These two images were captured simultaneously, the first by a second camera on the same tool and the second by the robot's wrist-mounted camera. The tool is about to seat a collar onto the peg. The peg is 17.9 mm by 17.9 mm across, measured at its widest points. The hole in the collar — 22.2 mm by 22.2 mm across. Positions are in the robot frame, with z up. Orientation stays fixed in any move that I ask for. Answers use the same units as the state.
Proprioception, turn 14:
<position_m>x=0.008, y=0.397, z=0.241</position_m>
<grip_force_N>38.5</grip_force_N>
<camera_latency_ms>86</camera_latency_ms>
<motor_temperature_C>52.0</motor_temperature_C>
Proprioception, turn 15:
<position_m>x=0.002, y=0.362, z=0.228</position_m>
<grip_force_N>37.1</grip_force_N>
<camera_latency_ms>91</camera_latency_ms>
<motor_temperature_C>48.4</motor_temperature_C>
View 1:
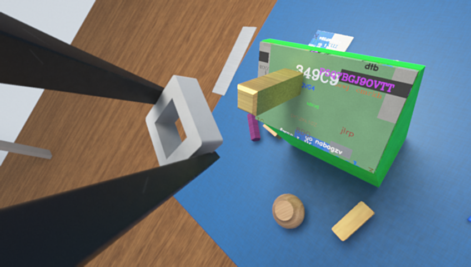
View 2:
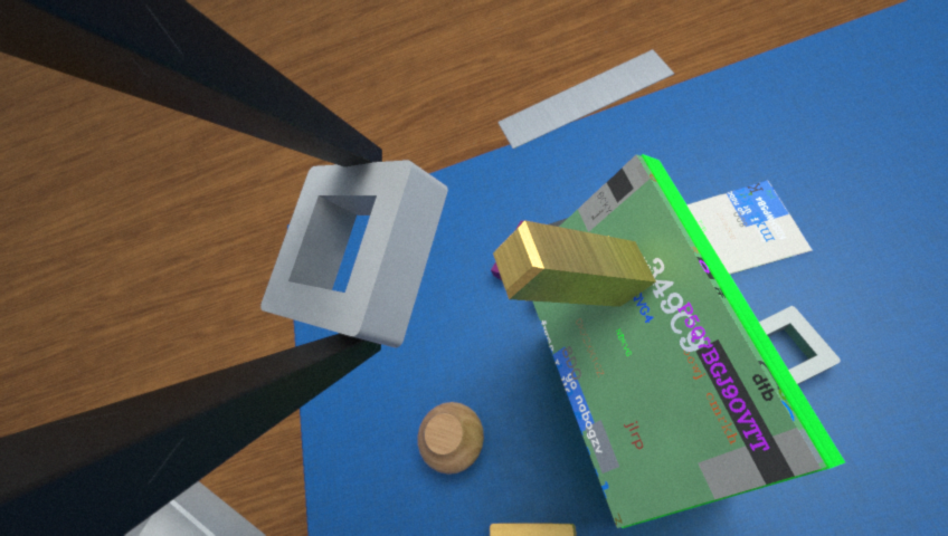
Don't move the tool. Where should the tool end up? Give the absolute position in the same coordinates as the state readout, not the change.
x=0.002, y=0.362, z=0.228
